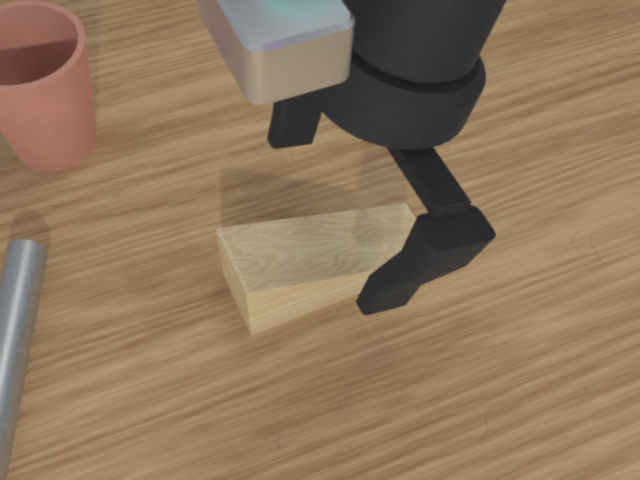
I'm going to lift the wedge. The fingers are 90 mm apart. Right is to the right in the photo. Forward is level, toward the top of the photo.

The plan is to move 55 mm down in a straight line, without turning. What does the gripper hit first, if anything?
The table
